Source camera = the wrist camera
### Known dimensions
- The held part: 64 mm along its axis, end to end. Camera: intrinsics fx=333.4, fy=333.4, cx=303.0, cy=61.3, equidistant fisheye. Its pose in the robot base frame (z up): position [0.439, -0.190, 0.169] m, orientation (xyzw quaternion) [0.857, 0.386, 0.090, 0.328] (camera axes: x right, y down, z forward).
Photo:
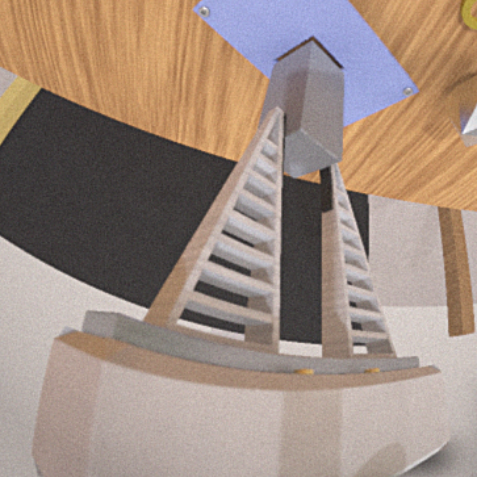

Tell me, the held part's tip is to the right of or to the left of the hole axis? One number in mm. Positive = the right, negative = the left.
0.0

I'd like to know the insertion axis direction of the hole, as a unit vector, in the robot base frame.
[0.00, 0.00, -1.00]

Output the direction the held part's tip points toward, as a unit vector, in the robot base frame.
[0.00, 0.00, -1.00]

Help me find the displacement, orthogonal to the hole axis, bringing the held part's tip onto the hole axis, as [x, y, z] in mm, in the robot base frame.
[0.0, 0.0, 0.0]
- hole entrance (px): (309, 65)
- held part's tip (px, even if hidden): (309, 68)
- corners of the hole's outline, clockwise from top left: (274, 61), (312, 36), (344, 69), (306, 90)
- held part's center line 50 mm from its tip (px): (300, 133)
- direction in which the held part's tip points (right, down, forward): [0.10, -0.63, 0.77]
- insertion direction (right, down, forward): [0.10, -0.63, 0.77]
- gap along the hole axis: 2.6 mm
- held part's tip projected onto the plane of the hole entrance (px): (309, 65)
